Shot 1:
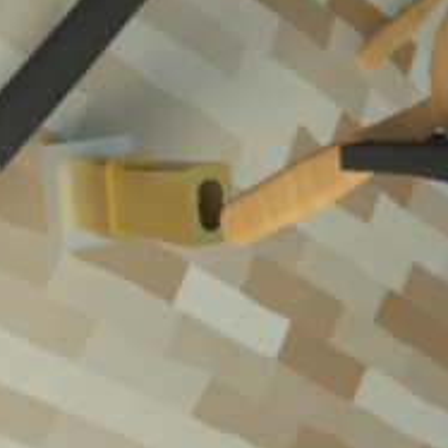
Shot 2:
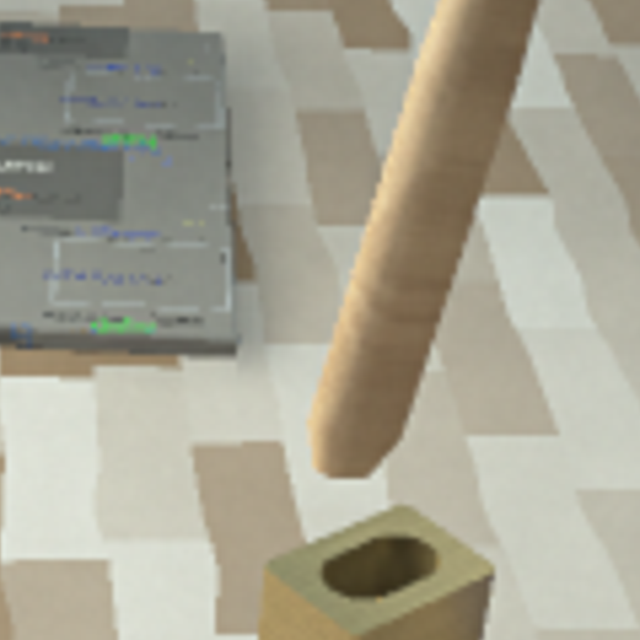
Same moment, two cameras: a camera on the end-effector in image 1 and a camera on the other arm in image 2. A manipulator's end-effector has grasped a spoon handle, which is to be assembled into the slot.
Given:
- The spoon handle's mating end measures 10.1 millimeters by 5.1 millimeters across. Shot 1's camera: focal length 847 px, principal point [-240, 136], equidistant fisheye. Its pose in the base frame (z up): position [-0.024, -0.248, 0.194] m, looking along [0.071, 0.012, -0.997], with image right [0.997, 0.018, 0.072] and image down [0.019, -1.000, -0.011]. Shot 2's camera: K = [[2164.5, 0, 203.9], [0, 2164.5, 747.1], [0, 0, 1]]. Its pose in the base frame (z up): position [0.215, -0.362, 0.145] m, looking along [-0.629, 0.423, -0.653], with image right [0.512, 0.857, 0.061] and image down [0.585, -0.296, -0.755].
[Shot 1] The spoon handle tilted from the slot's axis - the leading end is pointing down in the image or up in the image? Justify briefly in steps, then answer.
Leading end at [227, 227]
50 mm back along its center line: [360, 155]
If it were straight, that would be at [390, 250]
The difference has a component of 90.5 px up in the image
At about 6.13 px/mm, that's 90.5 / 6.13 = 14.8 mm
Its back end leans asin(14.8 / 50) = 17° that way, so its leading end points down in the image
Answer: down
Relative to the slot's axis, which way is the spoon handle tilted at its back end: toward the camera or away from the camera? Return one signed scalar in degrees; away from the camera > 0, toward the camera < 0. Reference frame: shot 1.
-9
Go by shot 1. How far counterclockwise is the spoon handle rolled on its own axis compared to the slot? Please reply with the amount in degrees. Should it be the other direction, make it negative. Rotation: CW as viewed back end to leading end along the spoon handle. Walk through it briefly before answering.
Across its leading end, its midline runs from [224, 213] to [230, 240]
Matched to the slot, that would run from [224, 213] to [230, 240]
So it's rolled about 0°
Answer: 0
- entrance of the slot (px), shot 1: [210, 204]
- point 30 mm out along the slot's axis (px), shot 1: [292, 214]
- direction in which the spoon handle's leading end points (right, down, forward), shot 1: [0.04, 0.32, 0.95]
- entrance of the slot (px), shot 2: [380, 566]
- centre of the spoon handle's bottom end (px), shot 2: [341, 471]
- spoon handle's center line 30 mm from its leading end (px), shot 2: [448, 134]
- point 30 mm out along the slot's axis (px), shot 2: [422, 270]
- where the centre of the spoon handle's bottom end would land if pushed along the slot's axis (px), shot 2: [330, 565]
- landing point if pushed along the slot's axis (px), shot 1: [202, 223]
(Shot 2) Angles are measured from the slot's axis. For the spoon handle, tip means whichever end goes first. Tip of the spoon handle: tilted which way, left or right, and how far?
10° to the left
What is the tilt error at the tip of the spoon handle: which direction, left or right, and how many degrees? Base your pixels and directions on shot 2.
Left, 10°
